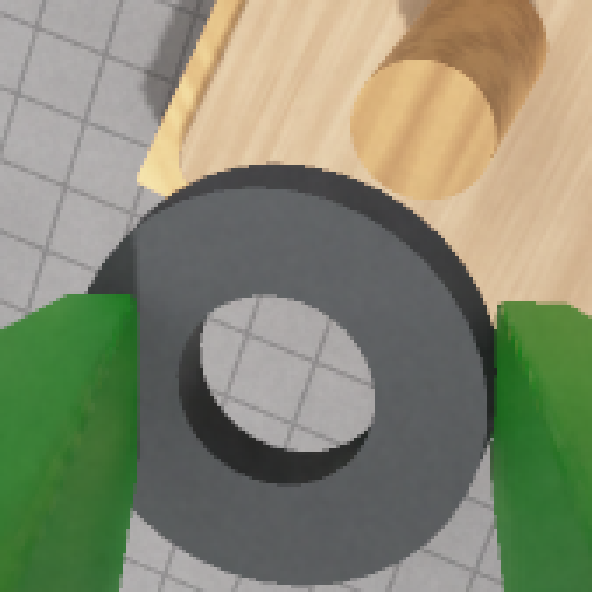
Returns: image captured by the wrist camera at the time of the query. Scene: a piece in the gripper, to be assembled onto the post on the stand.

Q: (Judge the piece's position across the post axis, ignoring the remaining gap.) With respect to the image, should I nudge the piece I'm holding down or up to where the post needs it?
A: up
